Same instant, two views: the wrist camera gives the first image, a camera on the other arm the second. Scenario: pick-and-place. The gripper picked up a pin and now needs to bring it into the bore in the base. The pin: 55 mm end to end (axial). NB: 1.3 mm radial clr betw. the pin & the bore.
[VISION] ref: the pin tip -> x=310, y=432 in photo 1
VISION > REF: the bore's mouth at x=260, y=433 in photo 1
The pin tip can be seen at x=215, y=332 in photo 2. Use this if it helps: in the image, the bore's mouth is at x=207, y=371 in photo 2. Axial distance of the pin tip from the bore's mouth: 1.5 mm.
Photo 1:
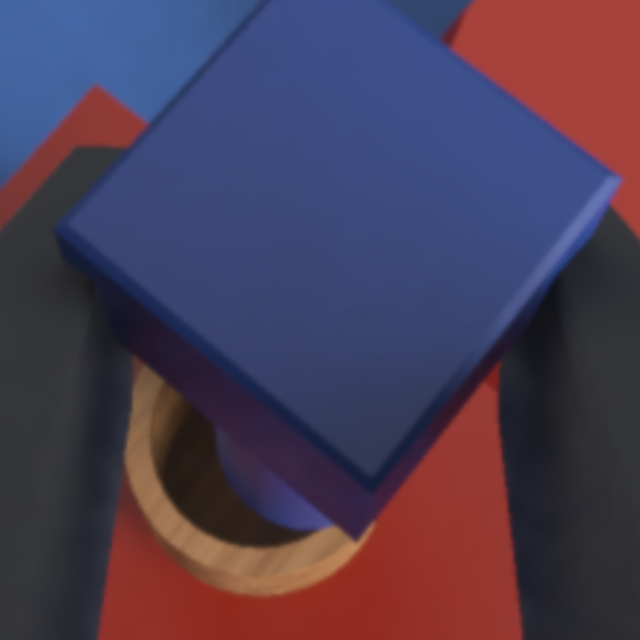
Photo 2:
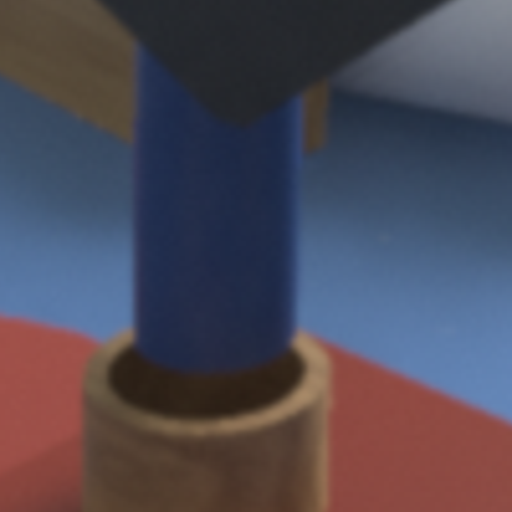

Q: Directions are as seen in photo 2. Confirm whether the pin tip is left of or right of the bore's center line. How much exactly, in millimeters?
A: Right, 0.6 mm
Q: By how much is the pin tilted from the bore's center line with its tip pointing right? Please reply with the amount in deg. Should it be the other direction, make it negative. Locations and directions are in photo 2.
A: 0
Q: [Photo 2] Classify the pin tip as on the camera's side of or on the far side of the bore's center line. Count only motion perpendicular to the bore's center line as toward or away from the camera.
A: Far side
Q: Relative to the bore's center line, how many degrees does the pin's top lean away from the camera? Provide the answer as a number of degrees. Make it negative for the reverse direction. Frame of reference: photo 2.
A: 0
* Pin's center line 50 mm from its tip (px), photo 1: x=337, y=229
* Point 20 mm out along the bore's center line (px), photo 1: x=259, y=373
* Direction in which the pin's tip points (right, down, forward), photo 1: [-0.03, 0.42, 0.91]
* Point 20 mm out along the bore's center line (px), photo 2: x=211, y=139
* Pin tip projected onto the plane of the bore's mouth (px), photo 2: x=214, y=349
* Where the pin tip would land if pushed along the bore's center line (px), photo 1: x=309, y=436
